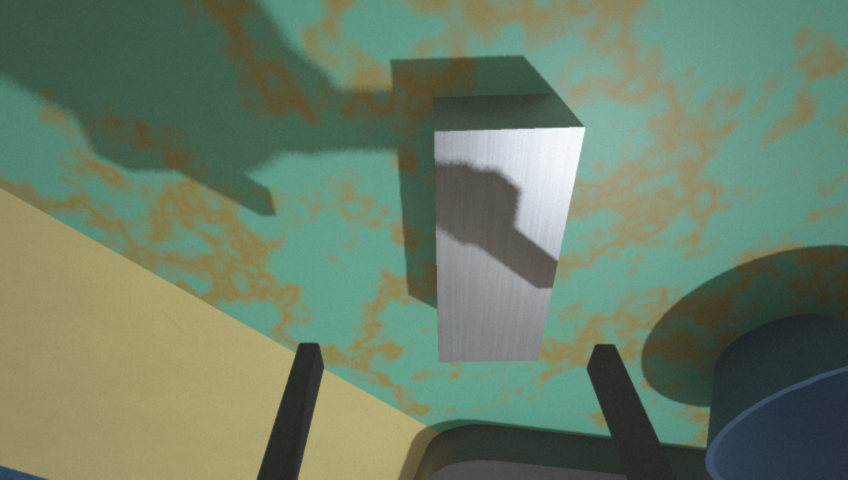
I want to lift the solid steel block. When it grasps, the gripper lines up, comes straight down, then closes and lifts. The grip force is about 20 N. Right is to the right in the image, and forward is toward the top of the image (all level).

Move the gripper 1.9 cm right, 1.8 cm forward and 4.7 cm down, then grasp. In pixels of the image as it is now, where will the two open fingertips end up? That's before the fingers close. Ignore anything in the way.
(389, 226) and (612, 227)

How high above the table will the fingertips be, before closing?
1.3 cm

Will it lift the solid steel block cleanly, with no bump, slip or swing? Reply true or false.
true

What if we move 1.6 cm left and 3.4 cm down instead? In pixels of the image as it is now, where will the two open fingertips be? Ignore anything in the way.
(298, 283) and (520, 284)

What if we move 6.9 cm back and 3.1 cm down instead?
(356, 394) and (535, 395)

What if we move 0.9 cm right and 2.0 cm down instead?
(359, 310) and (598, 311)

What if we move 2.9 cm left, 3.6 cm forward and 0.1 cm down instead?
(199, 267) and (514, 268)

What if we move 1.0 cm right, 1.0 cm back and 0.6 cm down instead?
(359, 359) and (606, 360)

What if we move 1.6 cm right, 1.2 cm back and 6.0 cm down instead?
(387, 265) and (576, 266)
